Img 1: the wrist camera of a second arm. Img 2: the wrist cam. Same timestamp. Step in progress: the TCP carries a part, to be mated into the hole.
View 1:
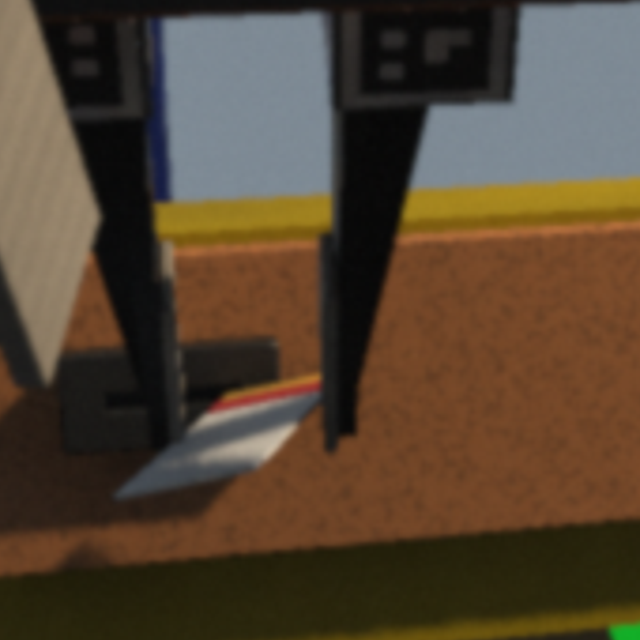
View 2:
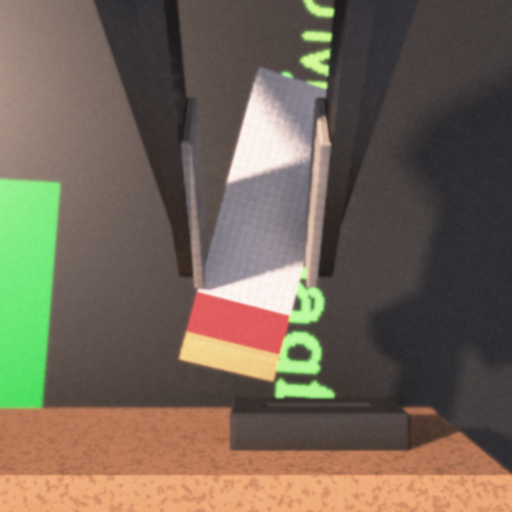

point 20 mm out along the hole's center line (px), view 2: x=315, y=270

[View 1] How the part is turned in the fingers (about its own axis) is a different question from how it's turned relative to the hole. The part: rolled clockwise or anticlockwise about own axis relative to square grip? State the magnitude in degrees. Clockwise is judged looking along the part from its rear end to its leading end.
anticlockwise, 10.9°

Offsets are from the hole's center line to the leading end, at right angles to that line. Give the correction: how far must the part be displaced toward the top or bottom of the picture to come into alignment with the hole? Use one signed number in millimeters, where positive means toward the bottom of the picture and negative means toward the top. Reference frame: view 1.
+2.0 mm

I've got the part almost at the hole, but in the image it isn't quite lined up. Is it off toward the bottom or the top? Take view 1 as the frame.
top

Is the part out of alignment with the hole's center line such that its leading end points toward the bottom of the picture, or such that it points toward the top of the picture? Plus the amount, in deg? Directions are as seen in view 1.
up, 1.1°
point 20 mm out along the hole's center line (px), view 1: x=169, y=434
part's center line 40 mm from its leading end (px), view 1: x=196, y=471

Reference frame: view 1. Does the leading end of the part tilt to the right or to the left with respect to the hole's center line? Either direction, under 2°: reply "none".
right

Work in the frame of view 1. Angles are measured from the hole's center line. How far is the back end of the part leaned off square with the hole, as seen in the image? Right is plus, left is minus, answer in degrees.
-14.9°

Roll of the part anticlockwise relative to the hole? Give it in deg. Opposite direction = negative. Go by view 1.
10.8

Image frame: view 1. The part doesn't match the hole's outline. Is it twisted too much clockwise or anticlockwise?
anticlockwise
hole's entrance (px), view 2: x=316, y=404
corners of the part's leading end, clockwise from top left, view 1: x=228, y=394, x=345, y=369, x=347, y=375, x=229, y=400
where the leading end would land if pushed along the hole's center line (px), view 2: x=226, y=407
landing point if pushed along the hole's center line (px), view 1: x=286, y=376
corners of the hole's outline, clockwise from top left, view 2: x=264, y=403, x=367, y=403, x=370, y=406, x=264, y=406
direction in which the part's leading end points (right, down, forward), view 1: [0.00, -0.12, 0.99]
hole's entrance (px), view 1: x=171, y=398
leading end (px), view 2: x=226, y=369
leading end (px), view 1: x=287, y=384
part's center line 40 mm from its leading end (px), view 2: x=295, y=110

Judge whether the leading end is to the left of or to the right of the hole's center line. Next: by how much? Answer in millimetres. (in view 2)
left, 13.3 mm
